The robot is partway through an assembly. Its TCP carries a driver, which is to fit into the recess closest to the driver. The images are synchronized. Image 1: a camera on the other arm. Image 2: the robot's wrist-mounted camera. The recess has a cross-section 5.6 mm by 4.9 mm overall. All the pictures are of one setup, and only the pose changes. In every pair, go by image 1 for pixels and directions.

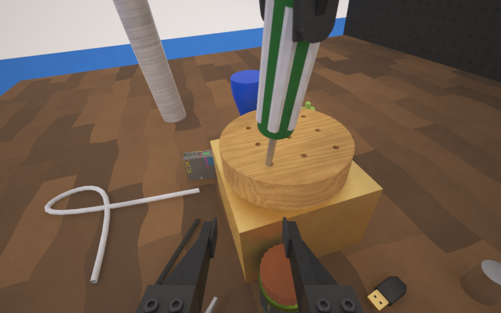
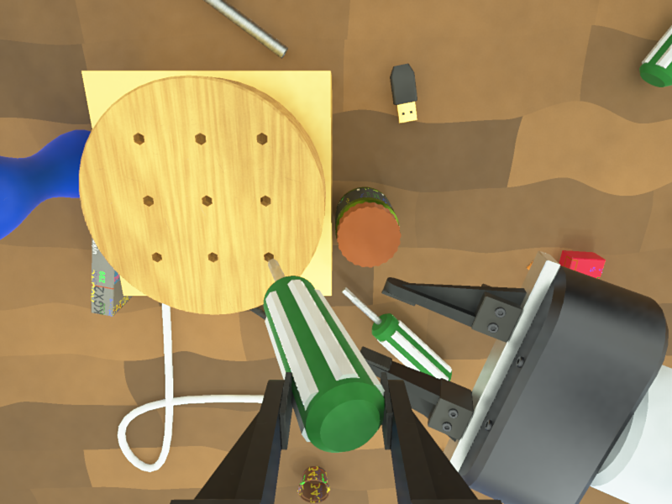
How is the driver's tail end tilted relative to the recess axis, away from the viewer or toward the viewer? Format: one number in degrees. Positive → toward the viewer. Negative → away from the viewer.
16

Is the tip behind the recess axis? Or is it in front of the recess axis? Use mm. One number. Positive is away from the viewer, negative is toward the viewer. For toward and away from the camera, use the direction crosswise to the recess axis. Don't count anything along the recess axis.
-2.7
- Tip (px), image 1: (268, 163)

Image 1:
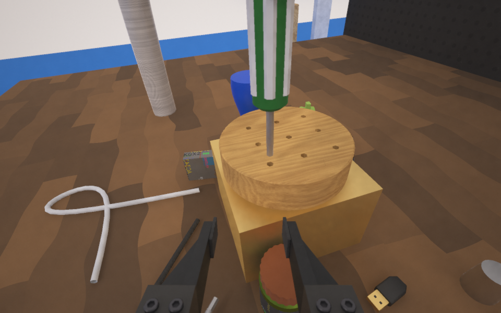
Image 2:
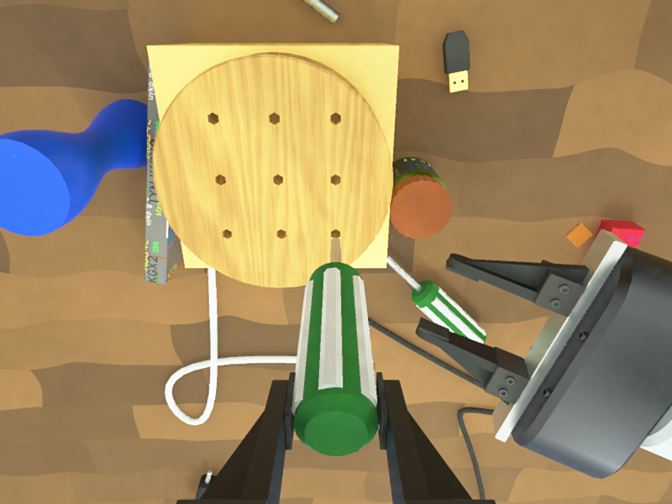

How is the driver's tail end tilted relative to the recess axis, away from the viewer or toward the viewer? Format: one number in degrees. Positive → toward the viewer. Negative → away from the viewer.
0

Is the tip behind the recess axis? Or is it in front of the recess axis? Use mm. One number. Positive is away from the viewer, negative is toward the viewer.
0.0
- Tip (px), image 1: (269, 154)

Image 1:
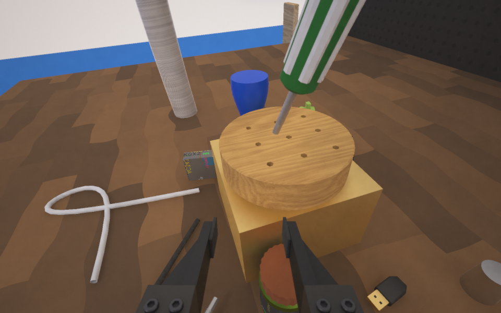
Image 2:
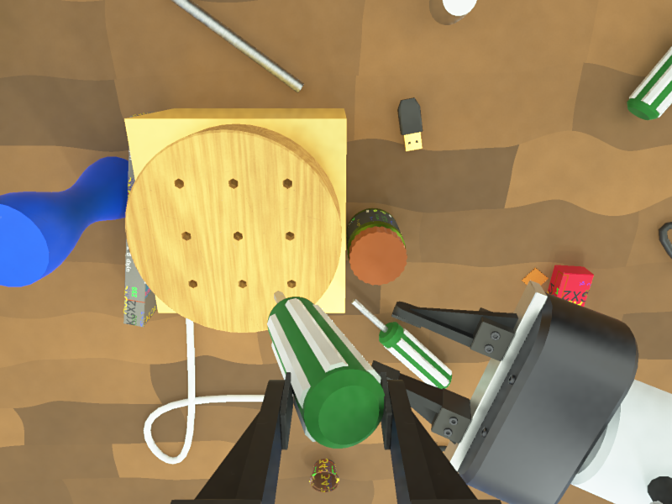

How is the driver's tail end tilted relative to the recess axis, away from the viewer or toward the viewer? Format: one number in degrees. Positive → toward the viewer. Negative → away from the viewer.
11

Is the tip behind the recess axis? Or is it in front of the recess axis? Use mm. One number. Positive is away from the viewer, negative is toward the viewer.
6.3
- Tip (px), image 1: (275, 132)

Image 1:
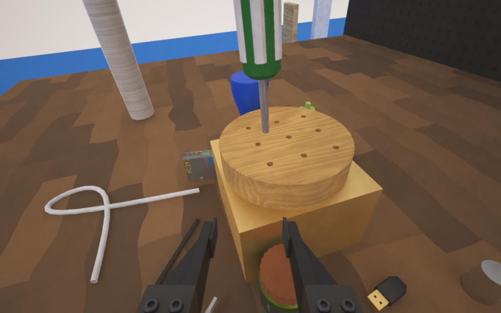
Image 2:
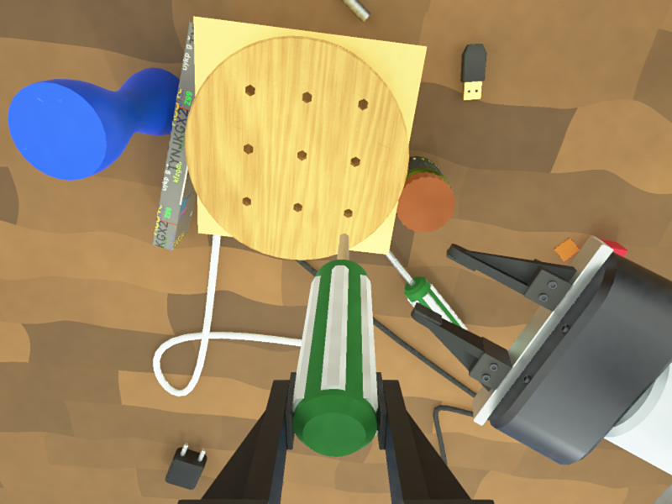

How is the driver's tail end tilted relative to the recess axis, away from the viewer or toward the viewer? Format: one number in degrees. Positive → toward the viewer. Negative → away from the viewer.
0

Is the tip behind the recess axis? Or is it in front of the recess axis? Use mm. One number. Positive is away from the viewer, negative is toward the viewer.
1.0
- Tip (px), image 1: (265, 131)

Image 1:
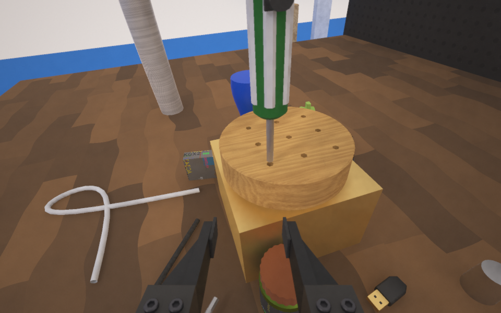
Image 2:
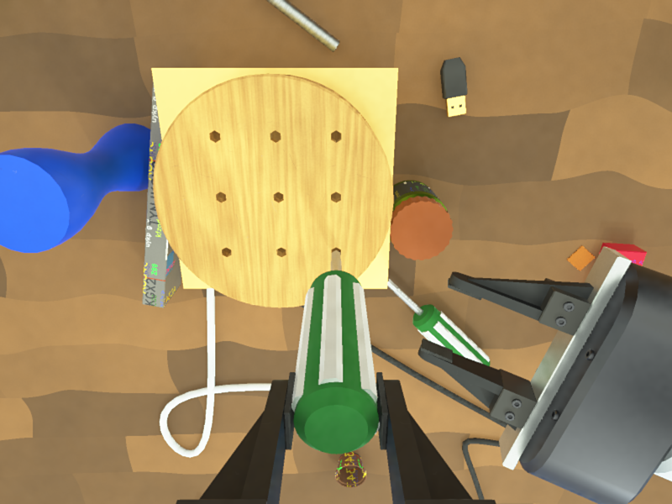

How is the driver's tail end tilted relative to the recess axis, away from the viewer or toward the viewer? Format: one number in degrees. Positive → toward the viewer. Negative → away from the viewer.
0

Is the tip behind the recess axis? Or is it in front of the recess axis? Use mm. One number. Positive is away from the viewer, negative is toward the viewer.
0.0
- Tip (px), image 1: (270, 160)
